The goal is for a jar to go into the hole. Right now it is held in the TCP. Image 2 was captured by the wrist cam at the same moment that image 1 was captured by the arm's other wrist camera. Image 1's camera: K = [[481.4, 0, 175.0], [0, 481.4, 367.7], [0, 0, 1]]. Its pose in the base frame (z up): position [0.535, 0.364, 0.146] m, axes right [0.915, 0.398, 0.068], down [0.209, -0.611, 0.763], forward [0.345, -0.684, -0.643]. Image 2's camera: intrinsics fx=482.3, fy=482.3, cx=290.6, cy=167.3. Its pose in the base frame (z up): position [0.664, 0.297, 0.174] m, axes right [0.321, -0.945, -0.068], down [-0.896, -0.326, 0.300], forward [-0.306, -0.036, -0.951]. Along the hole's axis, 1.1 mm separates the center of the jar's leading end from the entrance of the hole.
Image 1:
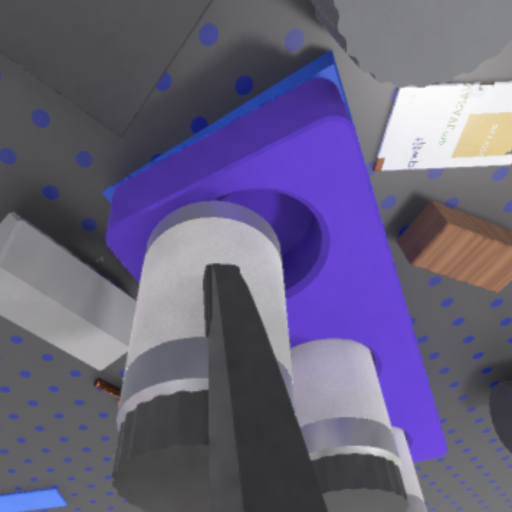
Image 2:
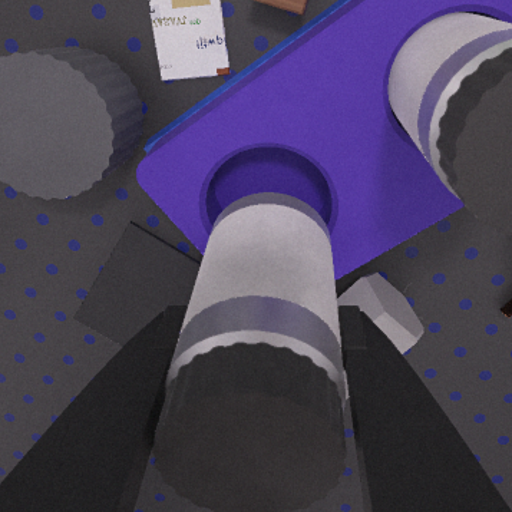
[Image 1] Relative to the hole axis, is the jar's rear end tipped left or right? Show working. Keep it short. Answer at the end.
Leading end at [212, 255]
50 mm back along its center line: [207, 388]
If it were straight, that would be at [217, 391]
The difference has a component of 9.5 px left
At about 4.13 px/mm, that's 9.5 / 4.13 = 2.3 mm
Its rear end leans asin(2.3 / 50) = 3° that way, so its leading end points right
Final answer: Left
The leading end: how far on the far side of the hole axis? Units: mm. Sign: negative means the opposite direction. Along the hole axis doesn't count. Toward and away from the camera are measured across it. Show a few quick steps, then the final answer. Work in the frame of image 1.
Image 1: leading end at [212, 255], hole at [252, 255]
Image 2: leading end at [270, 242], hole at [268, 208]
Let g be the gap along the axis, d the offset away from image 1's camera, and s the offset to the right in image 1
s ≈ -12.0 mm
In image 1 it looks -1.6 mm out along the axis: 0.65 g + 0.76 d + 0.05 s = -1.6
In image 2 it looks 1.9 mm across the axis (right is positive): 0.94 d - 0.34 s = 1.9
Solving: g = 1.2 mm, d = -2.3 mm
Final answer: -2.3
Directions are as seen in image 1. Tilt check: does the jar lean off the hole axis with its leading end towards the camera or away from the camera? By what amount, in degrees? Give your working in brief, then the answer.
If it were straight, the jar would be seen about 40° from end-on
It's seen about 39° from end-on
Its rear end leans 40 - 39 = 1° towards the camera, so its leading end points away from the camera
Final answer: Away, 1 degree
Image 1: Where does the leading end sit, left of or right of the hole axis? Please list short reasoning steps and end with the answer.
Leading end at [212, 255], hole at [252, 255]
Gap along the axis ≈ 1.1 mm
Pushed straight in, it lands at [212, 253]
Its miss has a component of 39.3 px left
Scale that way ≈ 3.28 px/mm
Offset = 39.3 / 3.28 = 12.0 mm
Final answer: Left
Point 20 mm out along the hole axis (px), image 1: [257, 302]
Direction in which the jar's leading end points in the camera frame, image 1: [0.07, -0.79, 0.61]
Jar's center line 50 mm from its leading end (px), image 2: [259, 357]
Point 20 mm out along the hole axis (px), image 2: [265, 239]
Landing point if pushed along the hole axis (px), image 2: [270, 240]
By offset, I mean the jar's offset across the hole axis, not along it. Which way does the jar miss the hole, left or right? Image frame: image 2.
right
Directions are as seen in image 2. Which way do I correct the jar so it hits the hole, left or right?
left
